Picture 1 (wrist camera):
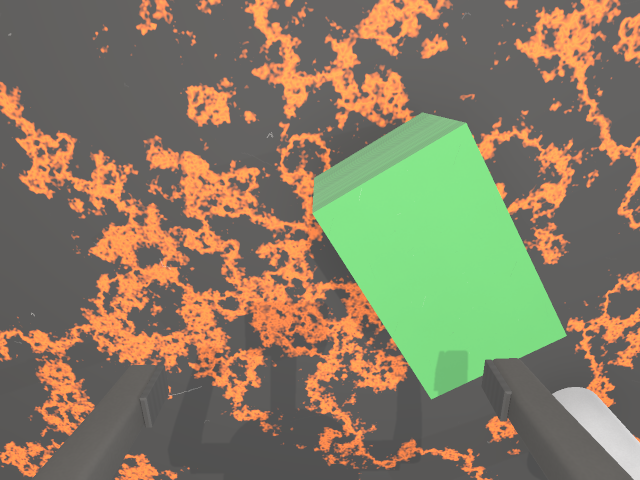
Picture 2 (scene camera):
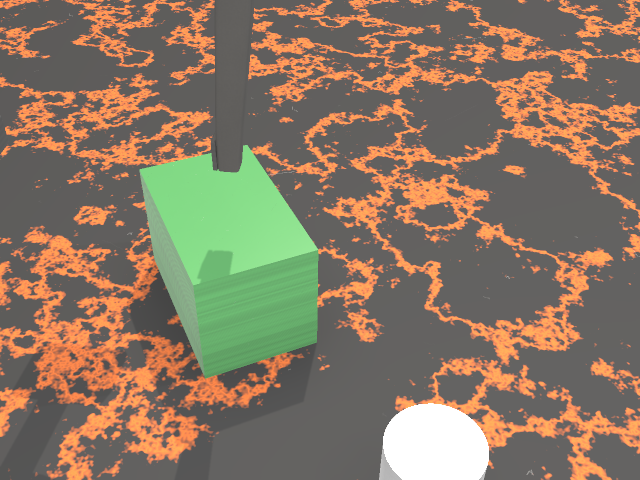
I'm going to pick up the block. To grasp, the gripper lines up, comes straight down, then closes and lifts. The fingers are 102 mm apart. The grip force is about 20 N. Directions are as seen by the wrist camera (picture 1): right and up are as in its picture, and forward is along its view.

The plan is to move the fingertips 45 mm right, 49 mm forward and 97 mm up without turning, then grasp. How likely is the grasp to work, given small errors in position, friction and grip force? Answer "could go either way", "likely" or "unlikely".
unlikely

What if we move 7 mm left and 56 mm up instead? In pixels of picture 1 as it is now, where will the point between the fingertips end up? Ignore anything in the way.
(302, 203)

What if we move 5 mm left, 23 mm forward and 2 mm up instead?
(310, 351)
